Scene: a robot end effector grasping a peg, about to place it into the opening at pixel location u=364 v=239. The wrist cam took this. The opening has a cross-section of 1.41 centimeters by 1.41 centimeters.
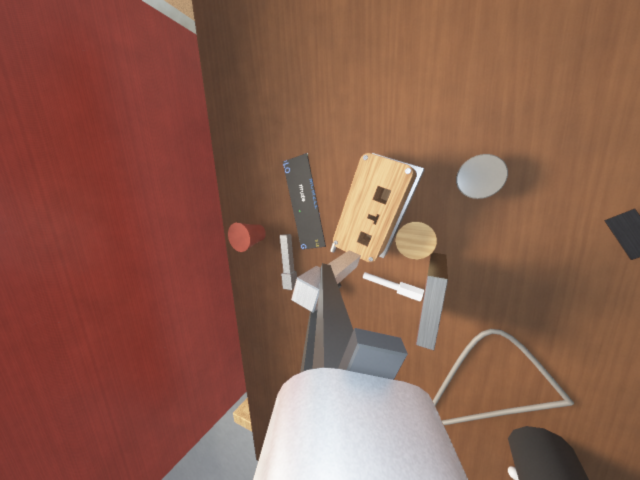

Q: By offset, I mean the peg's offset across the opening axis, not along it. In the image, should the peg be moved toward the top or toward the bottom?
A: Top
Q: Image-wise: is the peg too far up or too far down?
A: Too far down
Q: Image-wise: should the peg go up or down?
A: Up
